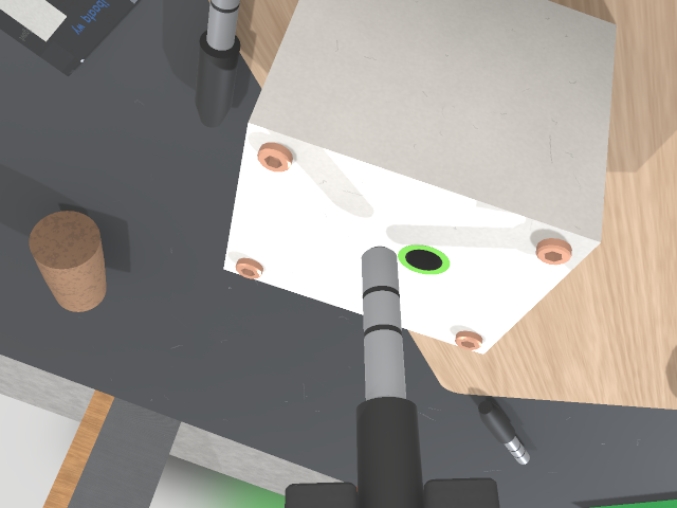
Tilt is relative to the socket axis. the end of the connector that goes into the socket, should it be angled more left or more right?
right

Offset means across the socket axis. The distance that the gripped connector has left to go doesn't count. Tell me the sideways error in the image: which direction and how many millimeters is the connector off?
Left, 8.2 mm

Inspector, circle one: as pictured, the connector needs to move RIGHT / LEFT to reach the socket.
Right

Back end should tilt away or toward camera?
away

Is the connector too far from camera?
No

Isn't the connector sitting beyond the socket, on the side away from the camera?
No
